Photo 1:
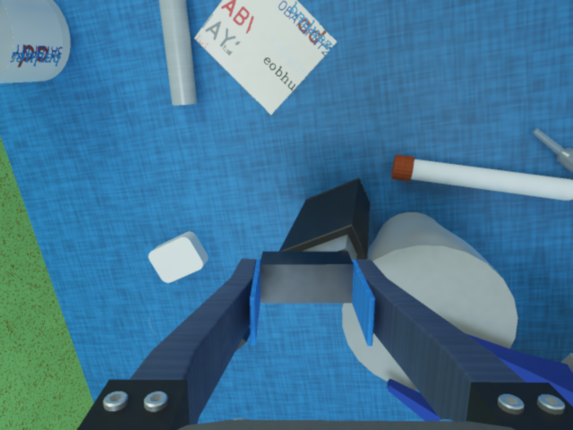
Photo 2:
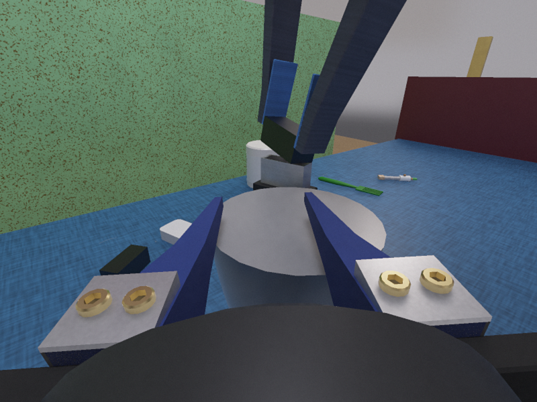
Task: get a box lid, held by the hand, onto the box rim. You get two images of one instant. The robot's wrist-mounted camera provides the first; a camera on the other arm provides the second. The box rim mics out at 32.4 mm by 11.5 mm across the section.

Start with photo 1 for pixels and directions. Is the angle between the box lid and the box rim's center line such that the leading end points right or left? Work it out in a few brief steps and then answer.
Leading end at x=305, y=269
10 mm back along its center line: x=305, y=277
If it were straight, that would be at x=301, y=279
The difference has a component of 3.6 px right
At about 2.34 px/mm, that's 3.6 / 2.34 = 1.5 mm
Its back end leans asin(1.5 / 10) = 9° that way, so its leading end points left
So: Left
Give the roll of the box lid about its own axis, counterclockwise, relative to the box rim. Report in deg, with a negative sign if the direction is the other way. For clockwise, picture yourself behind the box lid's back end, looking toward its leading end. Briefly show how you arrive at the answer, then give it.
Across its leading end, its midline runs from x=262, y=269 to x=347, y=268
Matched to the box rim, that would run from x=267, y=285 to x=343, y=252
So it's rolled about 25° clockwise
So: -25
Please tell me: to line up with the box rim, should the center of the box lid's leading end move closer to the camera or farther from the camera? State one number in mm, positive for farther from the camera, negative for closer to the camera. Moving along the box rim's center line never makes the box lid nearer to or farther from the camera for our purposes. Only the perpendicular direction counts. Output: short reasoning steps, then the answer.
Photo 1: leading end at x=305, y=269, box rim at x=317, y=270
Photo 2: leading end at x=284, y=151, box rim at x=285, y=160
Let g be the gap along the axis, d the offset away from photo 1's camera, and s the offset to the right in photo 1
s ≈ -5.7 mm
In photo 1 it looks 0.9 mm out along the axis: 0.45 g + 0.89 d + 0.03 s = 0.9
In photo 2 it looks 5.7 mm out along the axis: 0.96 g - 0.09 d - 0.26 s = 5.7
Solving: g = 4.3 mm, d = -1.0 mm
So: 1.0
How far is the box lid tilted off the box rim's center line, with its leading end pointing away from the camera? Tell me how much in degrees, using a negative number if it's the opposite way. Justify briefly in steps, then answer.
Leading end at x=305, y=269
10 mm back along its center line: x=305, y=277
If it were straight, that would be at x=301, y=279
The difference has a component of 2.7 px closer to the camera
At about 2.07 px/mm, that's 2.7 / 2.07 = 1.3 mm
Its back end leans asin(1.3 / 10) = 7° that way, so its leading end points farther from the camera
So: 7
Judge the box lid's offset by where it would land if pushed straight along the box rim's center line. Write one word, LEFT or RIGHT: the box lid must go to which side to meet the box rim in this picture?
RIGHT
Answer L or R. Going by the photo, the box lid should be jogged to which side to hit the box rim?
R
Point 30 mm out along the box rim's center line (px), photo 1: x=308, y=303
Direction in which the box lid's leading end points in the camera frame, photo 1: [0.02, -0.24, 0.97]
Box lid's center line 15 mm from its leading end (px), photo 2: x=289, y=129
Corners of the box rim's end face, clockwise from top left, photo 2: x=260, y=157, x=270, y=154, x=312, y=162, x=303, y=166
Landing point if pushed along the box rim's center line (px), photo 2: x=284, y=157
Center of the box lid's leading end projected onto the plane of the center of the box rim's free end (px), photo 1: x=306, y=265
